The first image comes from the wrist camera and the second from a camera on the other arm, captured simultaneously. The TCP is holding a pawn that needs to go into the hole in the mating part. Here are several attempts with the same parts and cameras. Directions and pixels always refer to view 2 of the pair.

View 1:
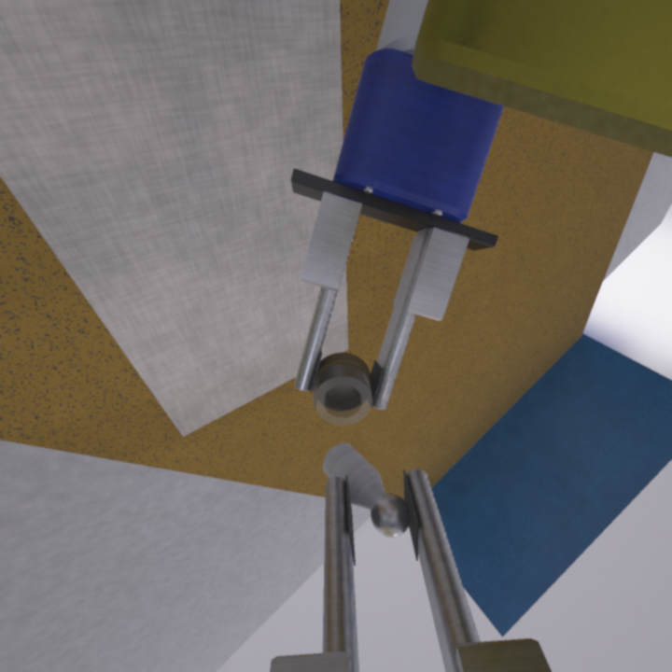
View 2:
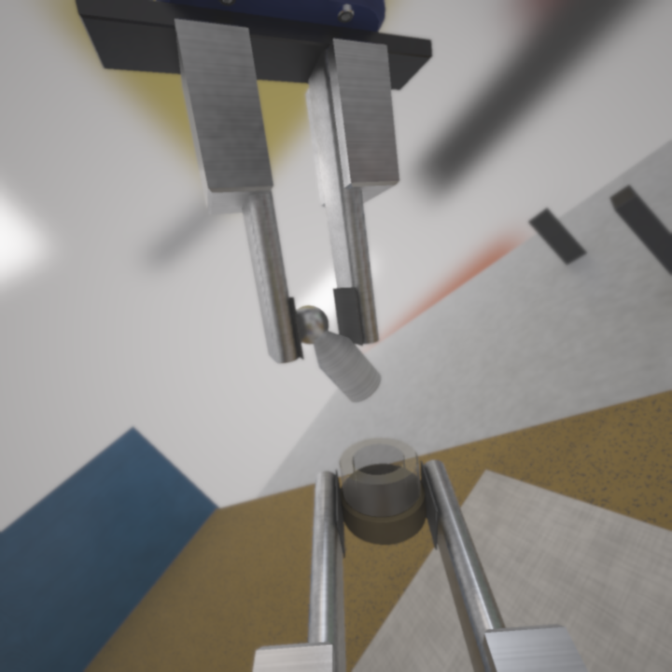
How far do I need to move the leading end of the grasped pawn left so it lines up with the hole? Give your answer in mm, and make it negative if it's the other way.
-1.9

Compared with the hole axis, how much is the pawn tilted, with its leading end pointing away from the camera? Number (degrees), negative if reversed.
13.8

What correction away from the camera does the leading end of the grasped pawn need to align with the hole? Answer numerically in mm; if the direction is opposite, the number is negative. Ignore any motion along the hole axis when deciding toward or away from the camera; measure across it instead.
-15.1
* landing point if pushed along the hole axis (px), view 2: (371, 437)

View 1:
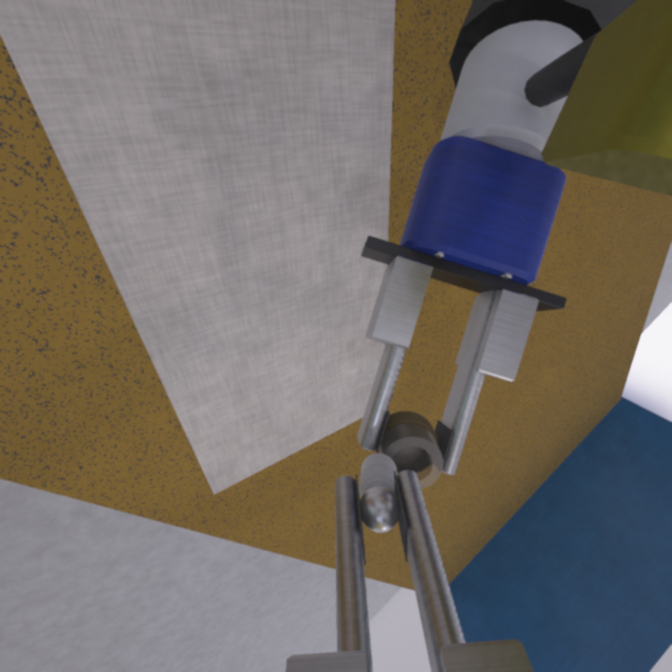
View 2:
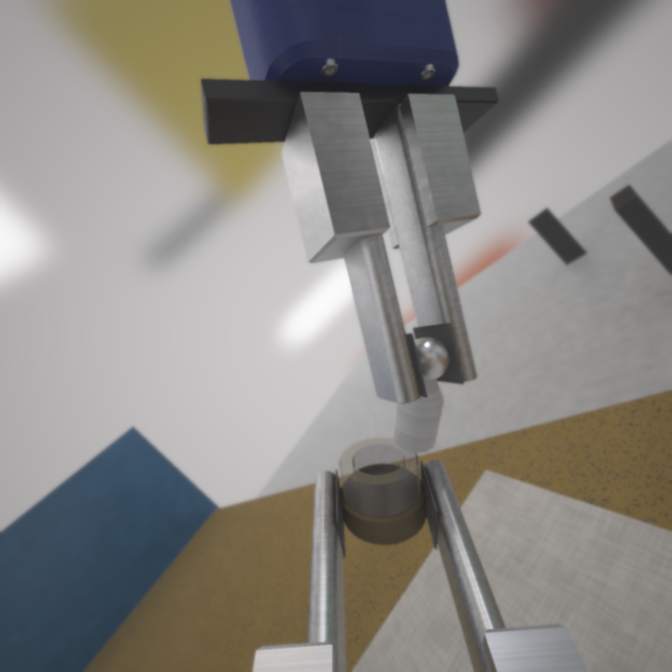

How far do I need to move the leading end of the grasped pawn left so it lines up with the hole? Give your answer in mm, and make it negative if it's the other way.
14.2

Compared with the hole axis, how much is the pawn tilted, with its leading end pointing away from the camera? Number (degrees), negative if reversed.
11.9

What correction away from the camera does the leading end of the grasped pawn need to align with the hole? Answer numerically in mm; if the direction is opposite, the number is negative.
-7.4
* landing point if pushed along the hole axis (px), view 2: (414, 445)

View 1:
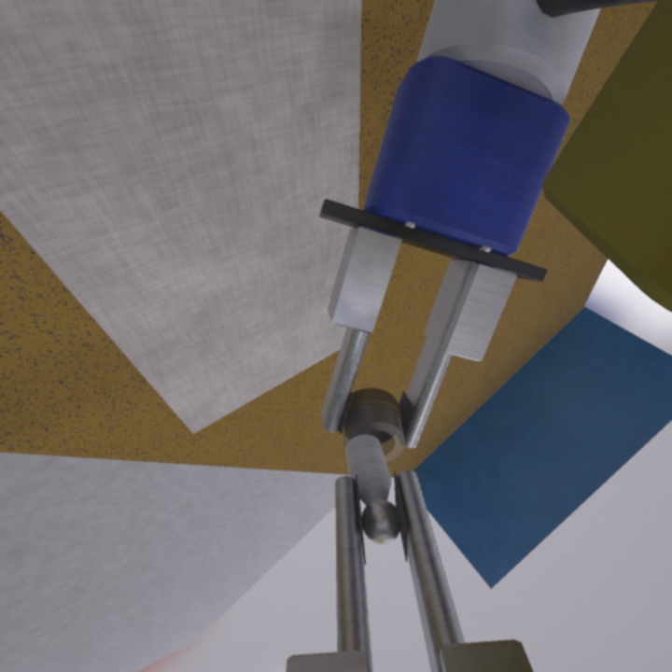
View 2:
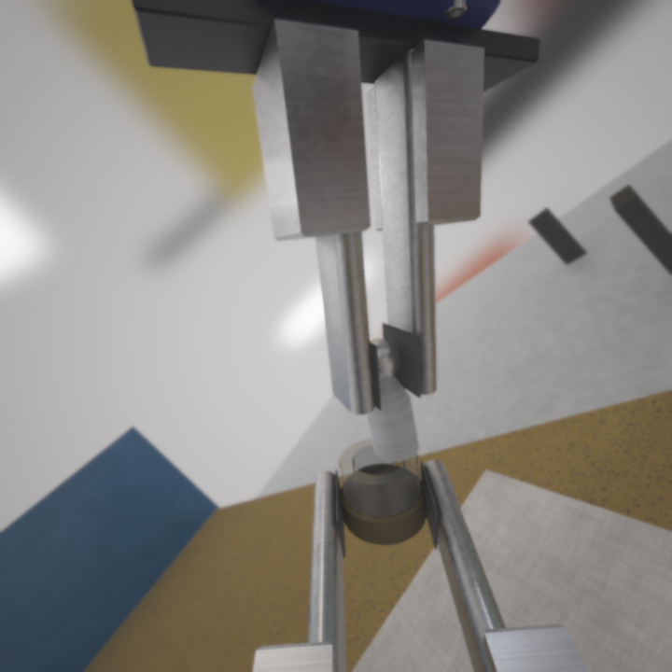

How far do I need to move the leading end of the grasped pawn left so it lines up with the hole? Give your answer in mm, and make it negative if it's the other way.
7.2

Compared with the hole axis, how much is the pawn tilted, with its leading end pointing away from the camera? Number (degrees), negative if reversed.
2.7

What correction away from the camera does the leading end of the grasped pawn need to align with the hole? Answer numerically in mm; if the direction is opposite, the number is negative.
1.2
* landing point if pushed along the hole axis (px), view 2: (397, 459)

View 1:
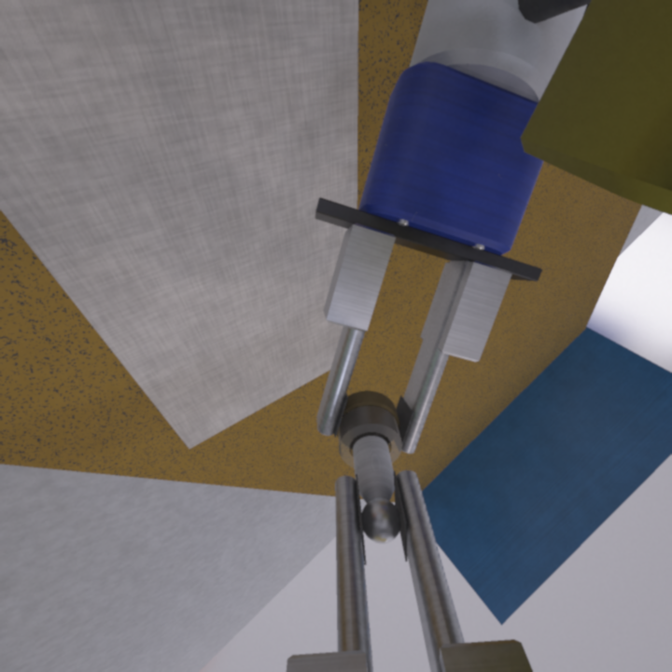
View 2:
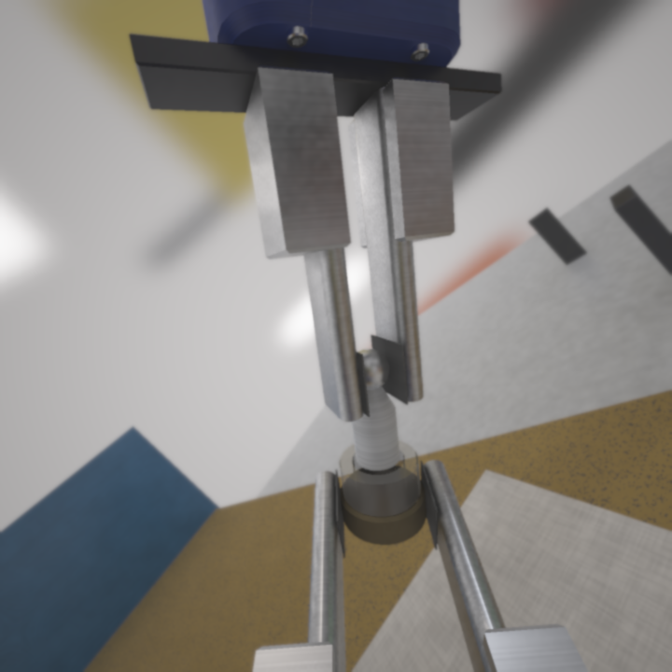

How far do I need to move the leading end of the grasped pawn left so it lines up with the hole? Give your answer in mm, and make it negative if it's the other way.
0.0

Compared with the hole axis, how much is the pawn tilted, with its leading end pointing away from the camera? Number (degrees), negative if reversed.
0.0

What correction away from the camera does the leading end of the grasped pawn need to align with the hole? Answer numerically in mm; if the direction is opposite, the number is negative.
0.0
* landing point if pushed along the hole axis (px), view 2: (378, 458)

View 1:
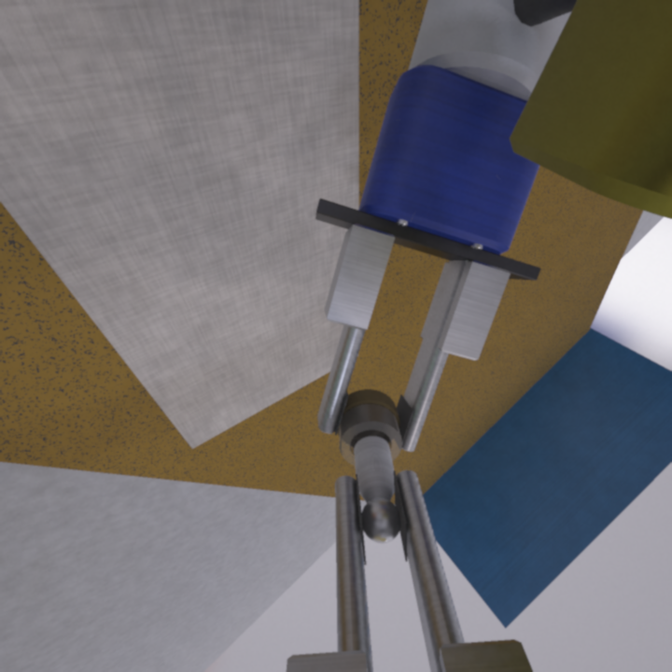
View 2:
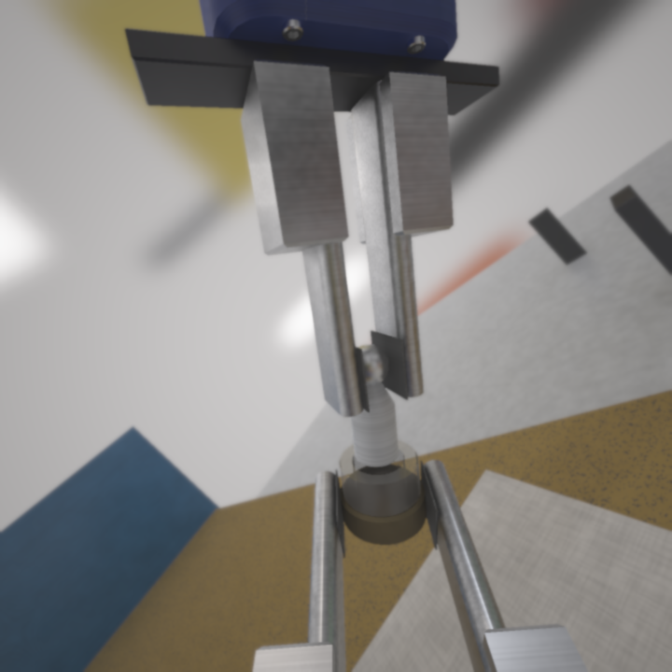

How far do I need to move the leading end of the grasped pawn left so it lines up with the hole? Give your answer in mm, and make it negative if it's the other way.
-0.3

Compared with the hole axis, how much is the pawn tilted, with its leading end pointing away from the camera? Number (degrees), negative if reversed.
0.2

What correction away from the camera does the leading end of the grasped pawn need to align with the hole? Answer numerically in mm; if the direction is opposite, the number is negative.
0.0
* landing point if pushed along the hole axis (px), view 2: (377, 458)
